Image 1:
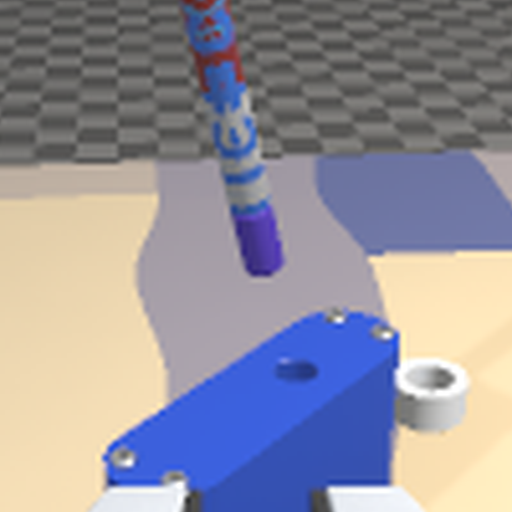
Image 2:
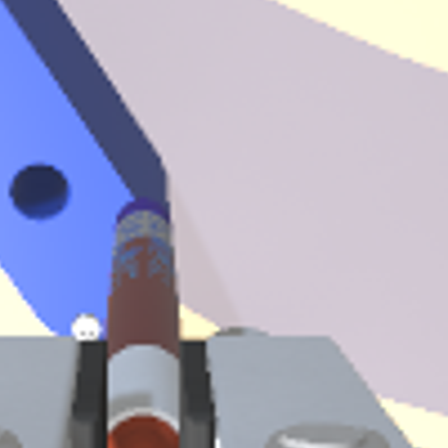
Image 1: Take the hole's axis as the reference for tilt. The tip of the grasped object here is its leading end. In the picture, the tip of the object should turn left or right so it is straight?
left
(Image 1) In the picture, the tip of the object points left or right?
right
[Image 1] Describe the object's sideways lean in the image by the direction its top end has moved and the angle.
Left, 12°
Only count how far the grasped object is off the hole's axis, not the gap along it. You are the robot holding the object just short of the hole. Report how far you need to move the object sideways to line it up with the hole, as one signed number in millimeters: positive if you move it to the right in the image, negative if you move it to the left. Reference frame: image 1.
+5.8 mm
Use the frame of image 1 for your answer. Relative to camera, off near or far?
Far
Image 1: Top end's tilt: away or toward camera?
toward
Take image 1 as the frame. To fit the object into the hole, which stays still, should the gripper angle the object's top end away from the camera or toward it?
Angle the top end 6 degrees away from the camera.
